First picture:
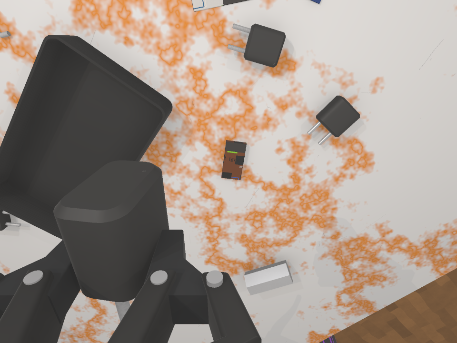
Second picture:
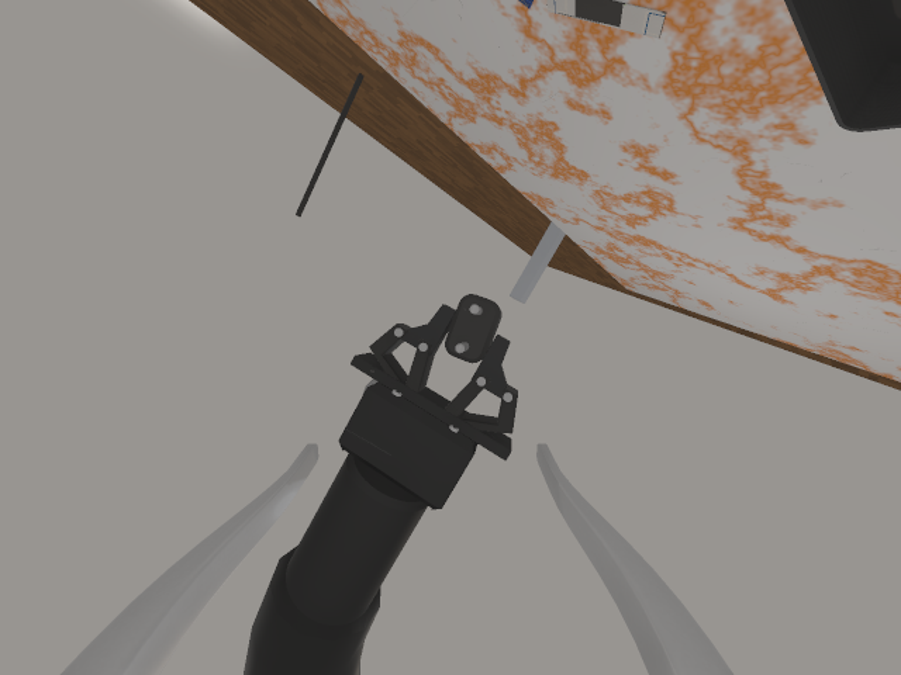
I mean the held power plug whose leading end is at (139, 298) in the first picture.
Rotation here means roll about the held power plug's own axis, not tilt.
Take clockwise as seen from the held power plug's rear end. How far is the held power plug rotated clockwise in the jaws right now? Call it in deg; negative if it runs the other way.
9
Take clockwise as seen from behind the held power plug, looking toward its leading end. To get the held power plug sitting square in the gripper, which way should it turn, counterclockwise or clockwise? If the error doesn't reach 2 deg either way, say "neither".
Counterclockwise
